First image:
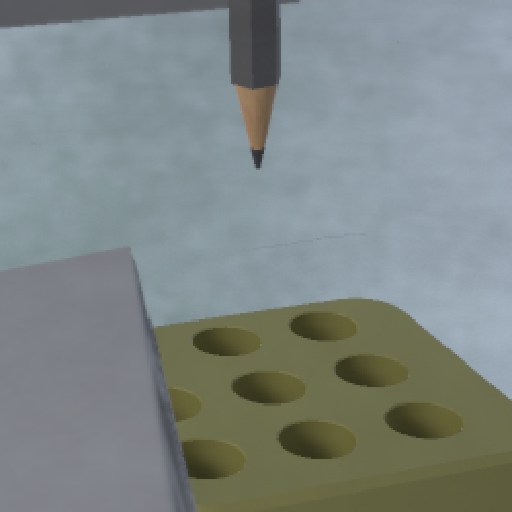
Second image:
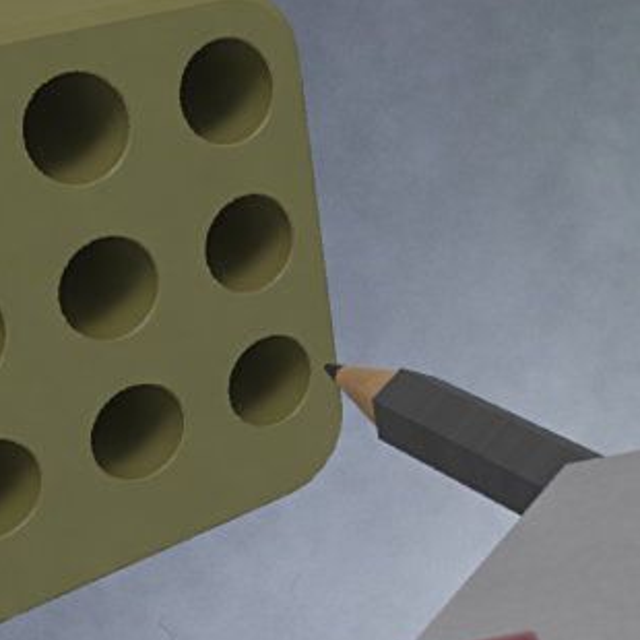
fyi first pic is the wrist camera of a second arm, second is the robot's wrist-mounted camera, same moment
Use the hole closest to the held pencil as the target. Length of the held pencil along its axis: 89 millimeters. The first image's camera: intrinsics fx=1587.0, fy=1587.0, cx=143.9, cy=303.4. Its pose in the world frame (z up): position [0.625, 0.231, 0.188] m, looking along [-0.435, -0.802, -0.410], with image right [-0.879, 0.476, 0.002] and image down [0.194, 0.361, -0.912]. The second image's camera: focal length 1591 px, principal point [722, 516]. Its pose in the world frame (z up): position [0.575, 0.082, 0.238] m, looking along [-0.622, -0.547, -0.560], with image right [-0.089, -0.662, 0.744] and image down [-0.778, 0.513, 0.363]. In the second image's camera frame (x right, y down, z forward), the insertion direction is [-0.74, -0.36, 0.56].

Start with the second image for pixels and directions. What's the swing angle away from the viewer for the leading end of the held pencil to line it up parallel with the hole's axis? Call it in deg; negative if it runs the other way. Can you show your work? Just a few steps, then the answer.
If it were straight, the held pencil would be seen about 41° from end-on
It's seen about 33° from end-on
Its back end leans 41 - 33 = 8° toward the viewer, so its leading end points away from the viewer
Answer: -8

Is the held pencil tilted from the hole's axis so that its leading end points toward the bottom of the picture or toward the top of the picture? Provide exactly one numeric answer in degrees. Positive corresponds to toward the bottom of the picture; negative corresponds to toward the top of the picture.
0
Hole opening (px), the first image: [269, 386]
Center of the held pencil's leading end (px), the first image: [258, 167]
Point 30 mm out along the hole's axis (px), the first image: [274, 240]
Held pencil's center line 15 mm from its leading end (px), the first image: [256, 91]
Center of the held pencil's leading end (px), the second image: [327, 367]
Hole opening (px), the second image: [110, 289]
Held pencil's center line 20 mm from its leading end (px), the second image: [420, 414]
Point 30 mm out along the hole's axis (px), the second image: [242, 359]
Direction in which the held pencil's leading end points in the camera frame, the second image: [-0.67, -0.32, 0.67]
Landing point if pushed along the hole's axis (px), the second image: [129, 265]
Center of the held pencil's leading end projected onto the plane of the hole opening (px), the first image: [251, 381]

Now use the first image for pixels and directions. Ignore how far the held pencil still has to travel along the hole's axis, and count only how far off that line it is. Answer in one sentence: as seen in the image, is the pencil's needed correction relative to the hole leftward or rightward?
Its needed correction is rightward.

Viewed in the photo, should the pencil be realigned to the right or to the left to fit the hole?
Right
